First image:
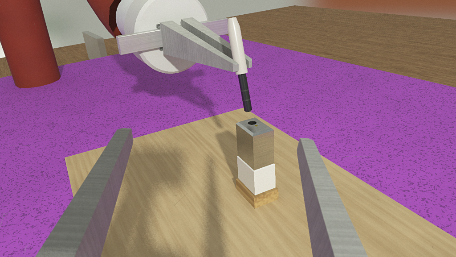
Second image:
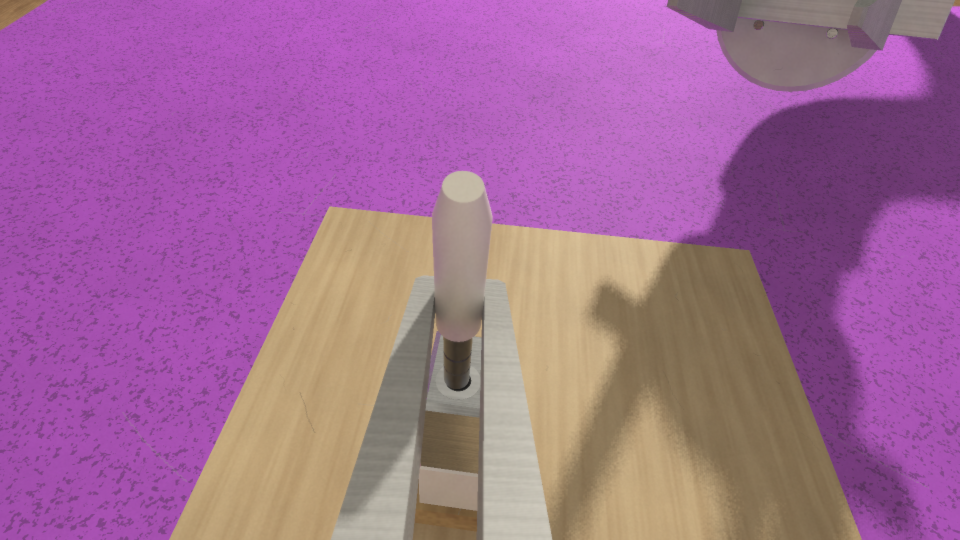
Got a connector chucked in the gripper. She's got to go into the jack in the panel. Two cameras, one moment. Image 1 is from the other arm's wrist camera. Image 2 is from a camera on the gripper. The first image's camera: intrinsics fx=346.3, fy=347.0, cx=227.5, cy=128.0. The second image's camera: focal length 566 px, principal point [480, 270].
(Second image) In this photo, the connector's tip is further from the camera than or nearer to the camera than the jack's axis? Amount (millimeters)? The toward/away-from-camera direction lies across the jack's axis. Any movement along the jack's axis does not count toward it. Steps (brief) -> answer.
The second image: tip at [456, 378], jack at [458, 380]
The first image: tip at [248, 111], jack at [252, 122]
Let g be the gap along the axis, d the offset away from the second image's camera, and s the offset to the right in the second image
s ≈ -0.5 mm
In the second image it looks 0.5 mm out along the axis: 0.58 g + 0.81 d = 0.5
In the first image it looks 9.2 mm out along the axis: 0.9 g - 0.35 d - 0.25 s = 9.2
Solving: g = 8.1 mm, d = -5.2 mm
=> nearer, 5.2 mm

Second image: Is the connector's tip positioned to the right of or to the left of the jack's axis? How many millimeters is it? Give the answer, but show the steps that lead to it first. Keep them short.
Tip at [456, 378], jack at [458, 380]
Gap along the axis ≈ 8.0 mm
Pushed straight in, it lands at [455, 397]
Its miss has a component of 1.8 px to the left
Scale that way ≈ 3.83 px/mm
Offset = 1.8 / 3.83 = 0.5 mm
=> left, 0.5 mm

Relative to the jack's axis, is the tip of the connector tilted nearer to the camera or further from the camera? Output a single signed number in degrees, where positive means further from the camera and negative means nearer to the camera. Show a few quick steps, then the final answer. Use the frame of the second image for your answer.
Tip at [456, 378]
50 mm back along its center line: [460, 266]
If it were straight, that would be at [464, 219]
The difference has a component of 41.2 px nearer to the camera
At about 3.59 px/mm, that's 41.2 / 3.59 = 11.5 mm
Its top leans asin(11.5 / 50) = 13° that way, so its tip points further from the camera
=> 13

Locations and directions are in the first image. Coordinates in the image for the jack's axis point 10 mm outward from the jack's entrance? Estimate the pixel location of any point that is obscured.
[251, 111]

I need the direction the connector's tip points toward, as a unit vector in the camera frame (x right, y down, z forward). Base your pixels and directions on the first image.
[0.18, 0.95, 0.25]

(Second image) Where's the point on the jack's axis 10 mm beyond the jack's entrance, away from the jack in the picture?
[459, 357]

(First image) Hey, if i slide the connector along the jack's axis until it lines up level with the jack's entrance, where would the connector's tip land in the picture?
[248, 120]

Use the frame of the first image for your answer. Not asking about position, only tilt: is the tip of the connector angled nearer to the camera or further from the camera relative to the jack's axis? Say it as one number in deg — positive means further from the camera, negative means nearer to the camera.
-11

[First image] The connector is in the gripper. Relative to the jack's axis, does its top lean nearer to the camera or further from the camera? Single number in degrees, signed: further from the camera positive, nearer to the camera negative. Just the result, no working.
11
